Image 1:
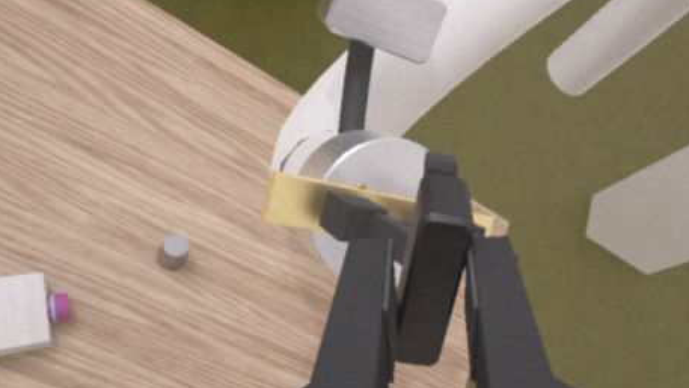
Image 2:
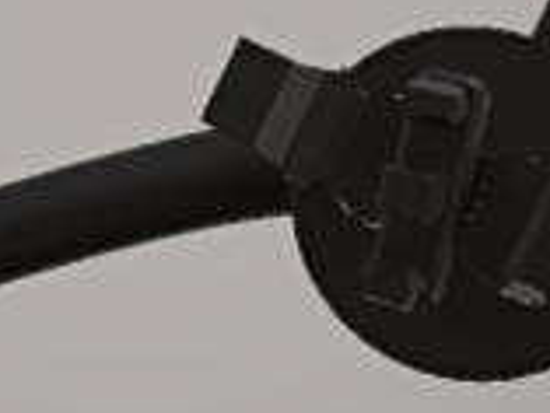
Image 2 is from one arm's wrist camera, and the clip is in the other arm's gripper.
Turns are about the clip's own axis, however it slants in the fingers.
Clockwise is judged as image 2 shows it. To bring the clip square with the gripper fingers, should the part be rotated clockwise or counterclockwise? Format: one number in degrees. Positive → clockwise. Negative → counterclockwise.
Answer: 12
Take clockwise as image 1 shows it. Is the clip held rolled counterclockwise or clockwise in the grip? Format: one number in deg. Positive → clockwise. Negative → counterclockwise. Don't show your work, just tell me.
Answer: 12
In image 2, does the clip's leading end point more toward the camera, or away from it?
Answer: Toward
